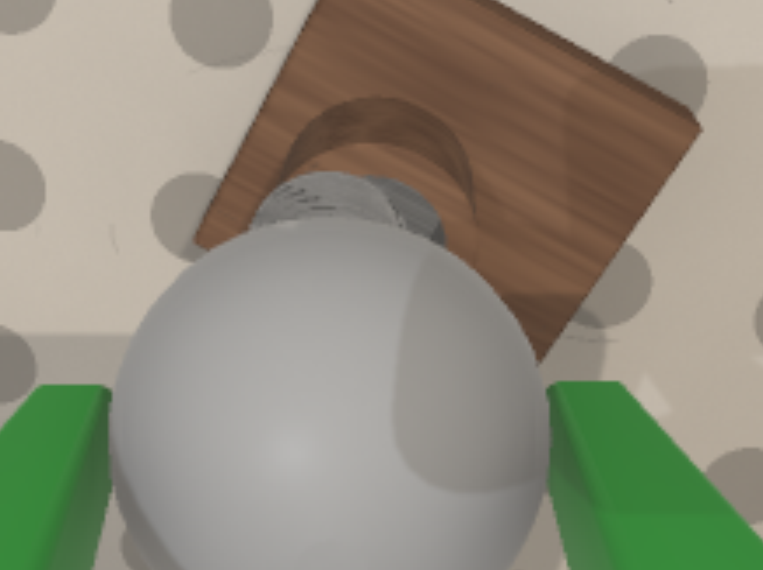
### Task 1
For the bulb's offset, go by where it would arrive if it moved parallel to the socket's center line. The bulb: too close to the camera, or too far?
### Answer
Too close

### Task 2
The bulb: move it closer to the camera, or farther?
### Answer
Farther

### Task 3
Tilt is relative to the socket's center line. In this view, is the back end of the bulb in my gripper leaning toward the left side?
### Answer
No

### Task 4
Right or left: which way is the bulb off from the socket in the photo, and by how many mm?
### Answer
Left, 4.7 mm

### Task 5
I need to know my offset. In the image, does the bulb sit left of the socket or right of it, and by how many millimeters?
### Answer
Left of it, 4.7 mm

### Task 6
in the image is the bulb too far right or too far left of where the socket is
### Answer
too far left
